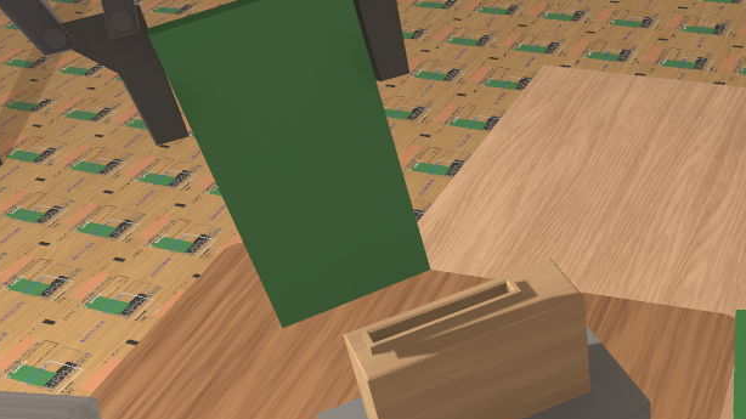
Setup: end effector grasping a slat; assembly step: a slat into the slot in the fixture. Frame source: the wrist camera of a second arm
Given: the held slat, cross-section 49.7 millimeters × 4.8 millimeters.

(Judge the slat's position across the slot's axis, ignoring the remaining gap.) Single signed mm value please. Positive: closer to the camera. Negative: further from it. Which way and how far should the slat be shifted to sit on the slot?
-5.3

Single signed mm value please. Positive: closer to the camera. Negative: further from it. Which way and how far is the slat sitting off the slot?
5.3

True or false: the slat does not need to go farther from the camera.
False

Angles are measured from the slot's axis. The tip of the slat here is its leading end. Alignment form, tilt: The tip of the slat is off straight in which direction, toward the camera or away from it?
The tip is off straight by 2° away from the camera.

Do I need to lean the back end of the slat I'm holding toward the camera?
No.

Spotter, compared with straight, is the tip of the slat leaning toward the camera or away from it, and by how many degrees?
Away from the camera, 2°

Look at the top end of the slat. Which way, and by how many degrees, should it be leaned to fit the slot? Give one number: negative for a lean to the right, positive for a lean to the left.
-4°

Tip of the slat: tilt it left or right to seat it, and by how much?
Left by 4°

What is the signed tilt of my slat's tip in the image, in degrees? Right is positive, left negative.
4°

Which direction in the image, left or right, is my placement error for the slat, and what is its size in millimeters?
Left, 26.1 mm

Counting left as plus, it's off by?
26.1 mm

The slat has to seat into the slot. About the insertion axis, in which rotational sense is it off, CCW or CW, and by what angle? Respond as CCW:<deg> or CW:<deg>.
CW:2

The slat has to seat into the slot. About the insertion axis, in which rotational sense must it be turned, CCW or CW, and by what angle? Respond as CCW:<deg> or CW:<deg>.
CCW:2

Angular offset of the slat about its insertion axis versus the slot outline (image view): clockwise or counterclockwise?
clockwise
